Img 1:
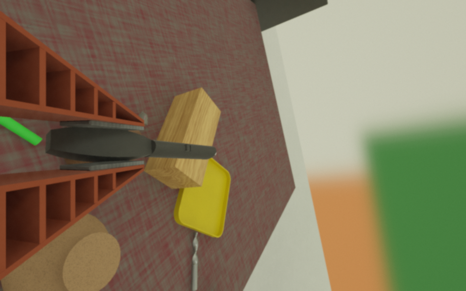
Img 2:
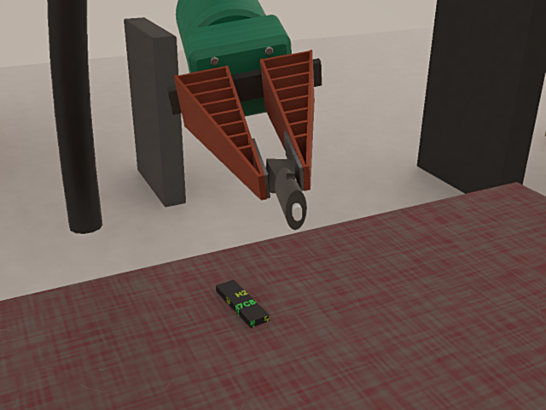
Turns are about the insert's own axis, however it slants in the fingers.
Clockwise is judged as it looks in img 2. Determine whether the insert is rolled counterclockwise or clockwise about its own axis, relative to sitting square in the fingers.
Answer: Clockwise

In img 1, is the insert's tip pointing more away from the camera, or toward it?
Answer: Away
